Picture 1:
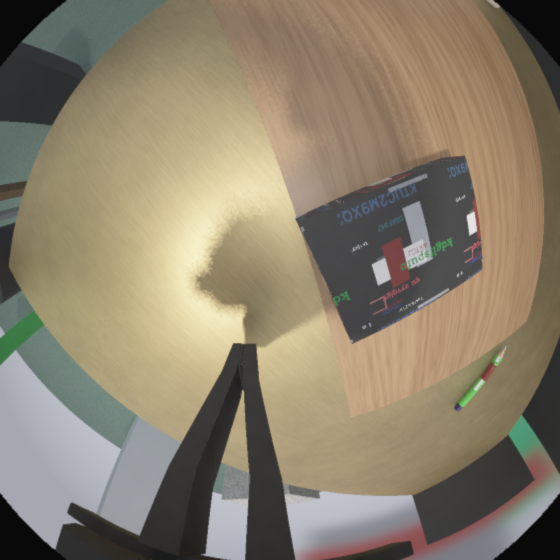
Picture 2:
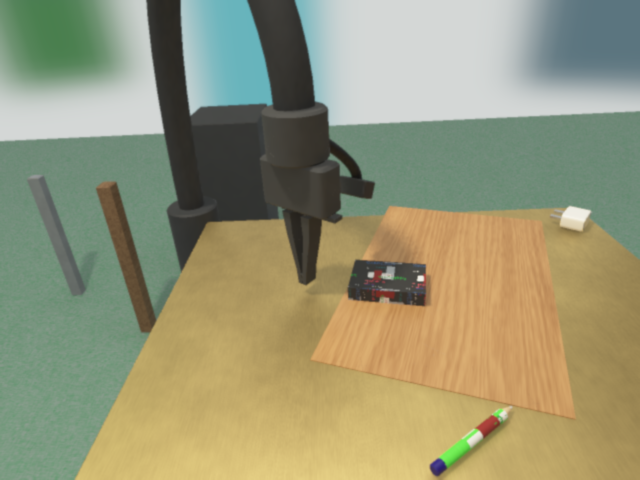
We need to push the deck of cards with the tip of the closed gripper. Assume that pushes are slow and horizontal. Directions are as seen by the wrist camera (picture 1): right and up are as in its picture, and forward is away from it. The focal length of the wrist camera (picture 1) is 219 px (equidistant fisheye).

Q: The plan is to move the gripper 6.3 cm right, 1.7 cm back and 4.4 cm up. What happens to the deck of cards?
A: It slides along with almost no turn.

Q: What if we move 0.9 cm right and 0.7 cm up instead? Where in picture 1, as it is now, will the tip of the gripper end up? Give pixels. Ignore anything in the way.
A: (262, 346)

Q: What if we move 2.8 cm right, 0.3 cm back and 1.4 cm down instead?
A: (297, 382)

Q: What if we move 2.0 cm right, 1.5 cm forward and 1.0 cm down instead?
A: (281, 363)

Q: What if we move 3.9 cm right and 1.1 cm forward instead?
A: (313, 351)
